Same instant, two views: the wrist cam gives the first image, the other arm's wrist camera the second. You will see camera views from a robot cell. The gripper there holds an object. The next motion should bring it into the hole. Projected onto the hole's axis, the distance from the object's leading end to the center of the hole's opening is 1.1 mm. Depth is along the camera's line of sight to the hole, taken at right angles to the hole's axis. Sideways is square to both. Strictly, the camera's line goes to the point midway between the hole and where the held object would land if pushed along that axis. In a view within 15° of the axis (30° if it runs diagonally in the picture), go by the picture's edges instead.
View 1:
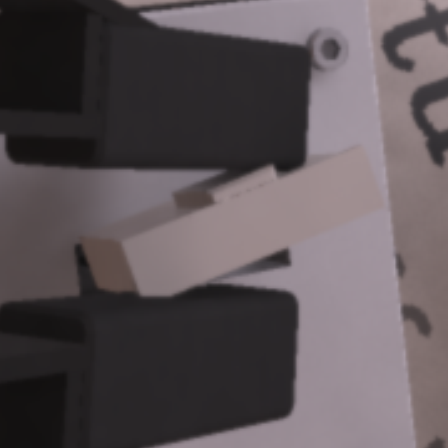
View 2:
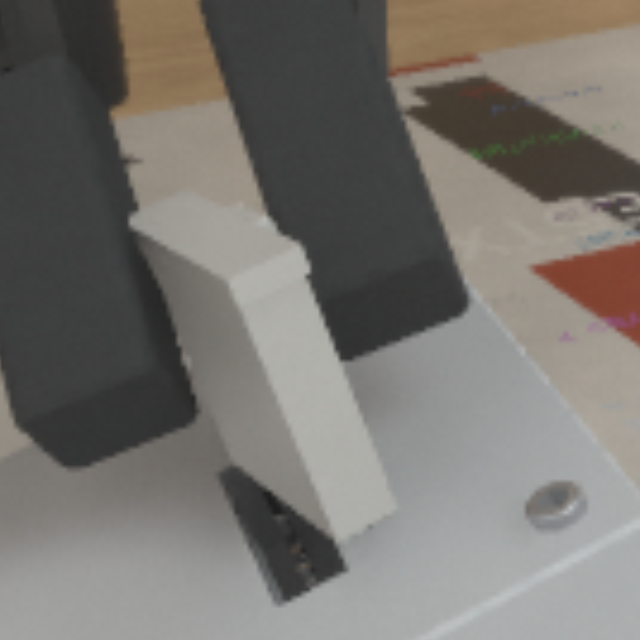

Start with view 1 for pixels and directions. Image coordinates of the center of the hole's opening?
(186, 255)
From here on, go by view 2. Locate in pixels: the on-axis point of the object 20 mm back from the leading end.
(210, 243)
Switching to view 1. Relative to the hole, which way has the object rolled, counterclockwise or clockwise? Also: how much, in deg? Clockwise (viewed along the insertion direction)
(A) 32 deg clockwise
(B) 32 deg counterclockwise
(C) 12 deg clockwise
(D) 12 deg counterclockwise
D
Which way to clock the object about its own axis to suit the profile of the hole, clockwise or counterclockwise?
Clockwise
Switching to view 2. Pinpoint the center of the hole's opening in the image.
(278, 518)
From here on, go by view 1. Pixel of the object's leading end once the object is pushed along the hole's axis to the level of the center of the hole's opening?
(184, 220)
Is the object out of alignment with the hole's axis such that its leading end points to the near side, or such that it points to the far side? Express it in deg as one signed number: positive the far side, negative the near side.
7
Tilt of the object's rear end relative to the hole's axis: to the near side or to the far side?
Near side
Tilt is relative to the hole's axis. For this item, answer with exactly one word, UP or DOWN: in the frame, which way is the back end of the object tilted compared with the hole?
UP
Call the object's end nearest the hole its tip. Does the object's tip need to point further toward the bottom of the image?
No
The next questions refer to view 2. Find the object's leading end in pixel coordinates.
(312, 488)
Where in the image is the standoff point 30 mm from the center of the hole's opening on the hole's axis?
(82, 171)
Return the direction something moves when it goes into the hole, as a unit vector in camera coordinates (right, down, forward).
[0.32, 0.72, 0.62]
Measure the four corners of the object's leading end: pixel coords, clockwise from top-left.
(234, 465), (289, 436), (399, 512), (339, 546)
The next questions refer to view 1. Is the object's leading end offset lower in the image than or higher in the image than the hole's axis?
Higher
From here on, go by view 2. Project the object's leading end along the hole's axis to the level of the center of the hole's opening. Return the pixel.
(319, 499)
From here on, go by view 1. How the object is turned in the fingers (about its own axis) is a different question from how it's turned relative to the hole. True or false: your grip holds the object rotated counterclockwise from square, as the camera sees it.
True
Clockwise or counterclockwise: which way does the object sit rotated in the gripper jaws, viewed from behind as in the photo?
Counterclockwise
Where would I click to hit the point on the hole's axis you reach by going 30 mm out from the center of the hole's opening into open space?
(326, 295)
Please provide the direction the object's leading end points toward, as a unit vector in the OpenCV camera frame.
[-0.34, 0.07, 0.94]
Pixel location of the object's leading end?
(189, 221)
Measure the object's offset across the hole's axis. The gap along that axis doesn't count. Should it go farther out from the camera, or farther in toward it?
Farther out from the camera, 1.0 mm.
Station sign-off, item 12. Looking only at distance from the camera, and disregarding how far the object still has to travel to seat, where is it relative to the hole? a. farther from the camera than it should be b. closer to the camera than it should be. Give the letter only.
b
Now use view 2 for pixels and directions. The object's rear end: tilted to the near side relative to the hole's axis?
No
